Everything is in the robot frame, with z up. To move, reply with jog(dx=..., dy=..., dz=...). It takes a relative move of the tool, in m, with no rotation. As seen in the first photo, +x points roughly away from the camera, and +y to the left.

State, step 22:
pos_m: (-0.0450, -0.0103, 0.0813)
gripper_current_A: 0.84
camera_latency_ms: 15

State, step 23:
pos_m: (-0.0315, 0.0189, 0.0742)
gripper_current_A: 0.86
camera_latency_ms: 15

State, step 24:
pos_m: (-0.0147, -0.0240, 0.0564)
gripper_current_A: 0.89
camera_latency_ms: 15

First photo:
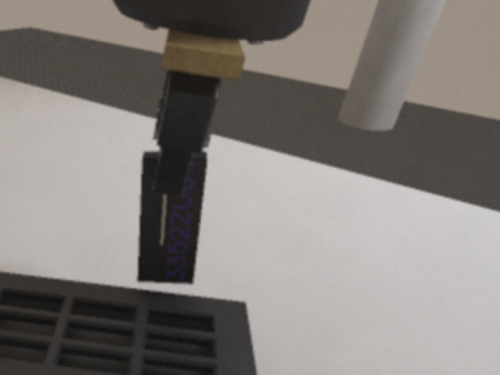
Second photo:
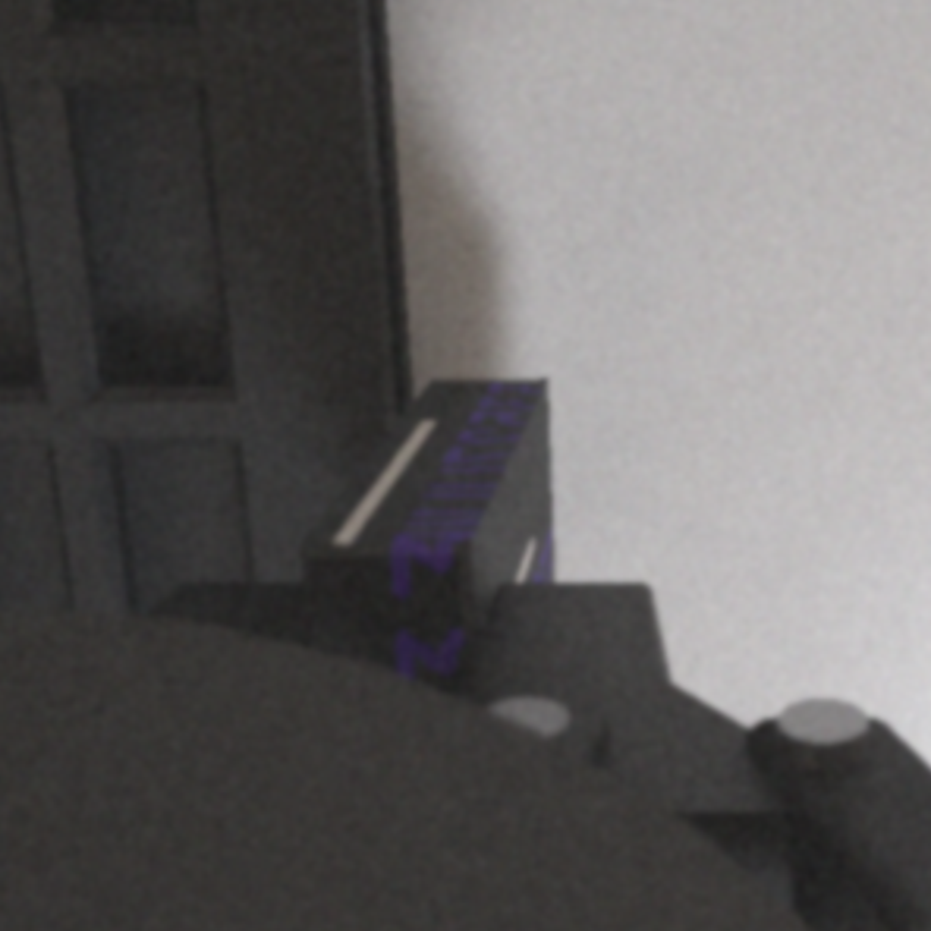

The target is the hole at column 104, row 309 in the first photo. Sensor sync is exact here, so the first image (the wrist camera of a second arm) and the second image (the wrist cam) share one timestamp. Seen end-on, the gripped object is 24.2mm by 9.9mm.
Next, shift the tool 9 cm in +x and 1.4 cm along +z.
jog(dx=0.0900, dy=0.0000, dz=0.0140)
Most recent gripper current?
0.89 A
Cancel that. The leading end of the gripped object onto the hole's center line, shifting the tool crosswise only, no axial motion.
jog(dx=-0.0284, dy=0.0235, dz=0.0000)
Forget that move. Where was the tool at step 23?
(-0.0315, 0.0189, 0.0742)
